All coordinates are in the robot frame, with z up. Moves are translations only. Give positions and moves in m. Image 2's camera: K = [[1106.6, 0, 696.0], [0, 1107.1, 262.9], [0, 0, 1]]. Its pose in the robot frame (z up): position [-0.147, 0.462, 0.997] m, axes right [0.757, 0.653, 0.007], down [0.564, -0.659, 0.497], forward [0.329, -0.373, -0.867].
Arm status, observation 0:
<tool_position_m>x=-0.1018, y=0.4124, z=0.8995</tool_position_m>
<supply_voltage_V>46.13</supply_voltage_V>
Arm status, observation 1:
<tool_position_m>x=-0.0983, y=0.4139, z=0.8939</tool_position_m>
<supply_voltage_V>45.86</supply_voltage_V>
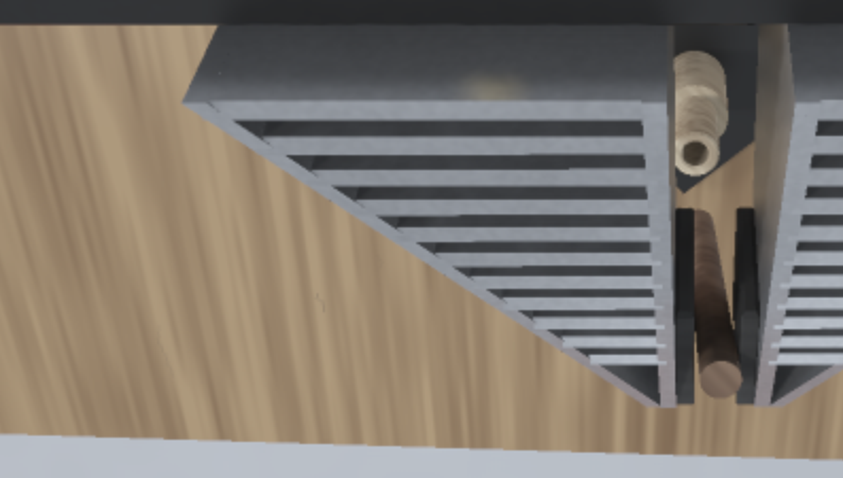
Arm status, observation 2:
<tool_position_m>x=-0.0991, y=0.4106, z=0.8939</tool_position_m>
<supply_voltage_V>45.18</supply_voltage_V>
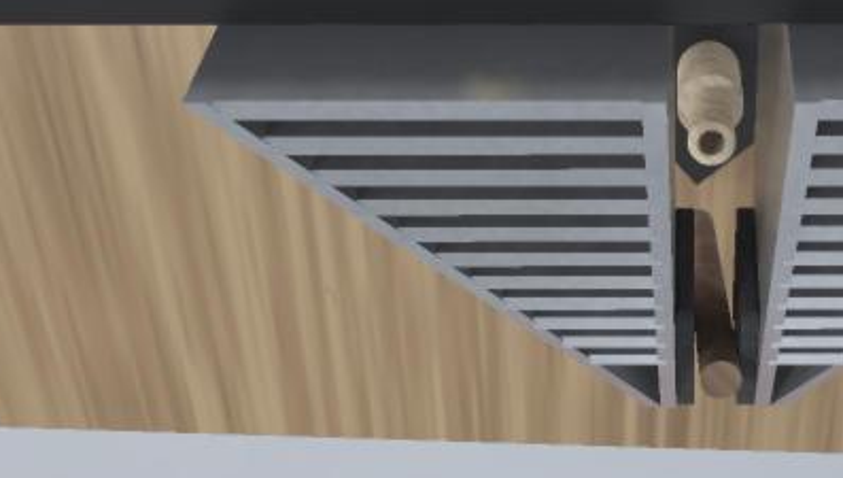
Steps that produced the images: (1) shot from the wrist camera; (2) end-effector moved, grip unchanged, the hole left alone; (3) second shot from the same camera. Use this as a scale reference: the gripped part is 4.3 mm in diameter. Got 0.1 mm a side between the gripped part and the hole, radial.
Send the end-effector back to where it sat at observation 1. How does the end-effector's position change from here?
x=0.0008, y=0.0033, z=0.0000

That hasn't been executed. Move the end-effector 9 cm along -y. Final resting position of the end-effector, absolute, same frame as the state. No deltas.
x=-0.0991, y=0.3206, z=0.8939
